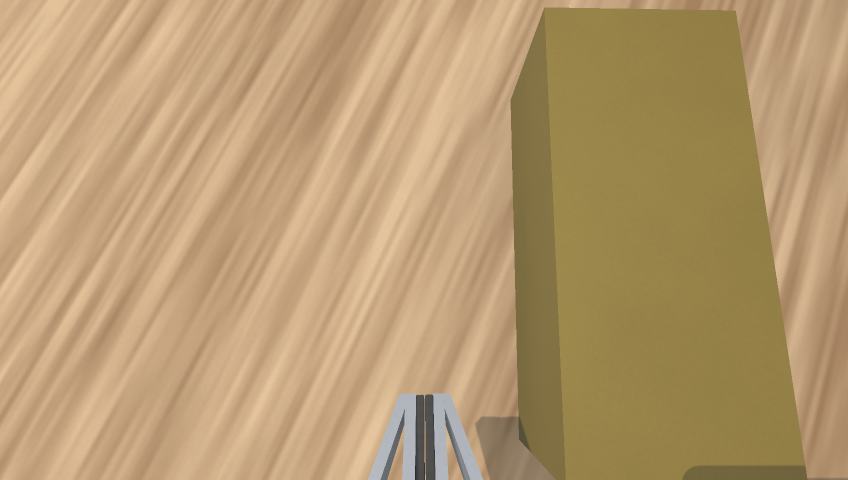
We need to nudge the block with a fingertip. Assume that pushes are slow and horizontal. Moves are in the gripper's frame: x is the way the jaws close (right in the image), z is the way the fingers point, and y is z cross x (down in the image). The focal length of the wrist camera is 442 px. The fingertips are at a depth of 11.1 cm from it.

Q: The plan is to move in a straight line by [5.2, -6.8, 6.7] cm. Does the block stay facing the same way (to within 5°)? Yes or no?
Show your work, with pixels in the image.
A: The push goes from [424, 399] to [594, 61].
In the image, it goes mostly up.
The center of mass is at [618, 242]. Projected to the push's height, it's at [631, 236].
The push's line passes left of the center of mass.
Pushing up, left of the center of mass, turns it clockwise.
Answer: No
